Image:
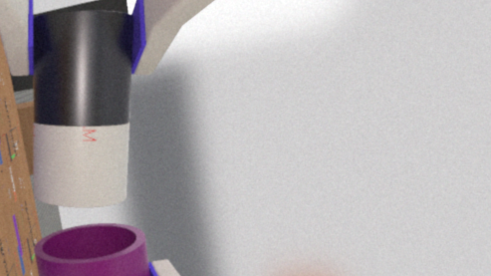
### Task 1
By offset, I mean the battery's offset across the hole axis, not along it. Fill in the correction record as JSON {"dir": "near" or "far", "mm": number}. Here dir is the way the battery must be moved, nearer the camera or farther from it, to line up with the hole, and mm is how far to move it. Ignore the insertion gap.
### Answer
{"dir": "near", "mm": 3.3}
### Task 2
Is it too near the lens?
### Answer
No
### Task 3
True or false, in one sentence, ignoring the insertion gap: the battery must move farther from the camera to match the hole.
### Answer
False, it must not move farther from the camera.
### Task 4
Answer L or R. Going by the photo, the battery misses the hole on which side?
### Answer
L
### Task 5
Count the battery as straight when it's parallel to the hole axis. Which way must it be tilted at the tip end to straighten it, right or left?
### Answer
right
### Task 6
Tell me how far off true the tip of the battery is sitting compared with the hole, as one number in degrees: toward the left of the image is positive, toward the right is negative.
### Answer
9°
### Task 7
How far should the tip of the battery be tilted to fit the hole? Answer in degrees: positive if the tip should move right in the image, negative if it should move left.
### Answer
+9°
